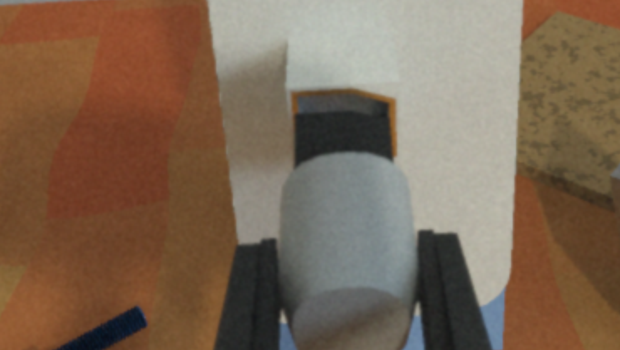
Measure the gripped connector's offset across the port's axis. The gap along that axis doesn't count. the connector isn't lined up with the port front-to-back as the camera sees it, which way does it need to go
back, away from the camera
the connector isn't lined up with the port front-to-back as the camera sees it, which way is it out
forward, toward the camera
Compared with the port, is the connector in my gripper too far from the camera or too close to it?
It's too close to the camera.
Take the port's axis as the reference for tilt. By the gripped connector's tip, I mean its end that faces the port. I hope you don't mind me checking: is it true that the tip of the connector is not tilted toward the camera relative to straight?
No
